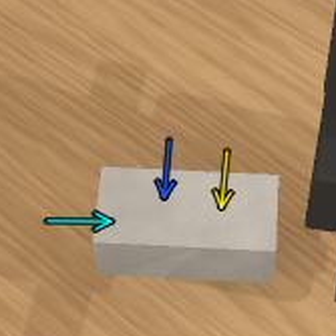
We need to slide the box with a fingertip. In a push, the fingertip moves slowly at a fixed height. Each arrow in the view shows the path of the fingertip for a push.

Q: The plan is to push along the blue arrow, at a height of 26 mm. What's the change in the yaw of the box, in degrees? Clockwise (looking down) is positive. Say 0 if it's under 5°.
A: -18
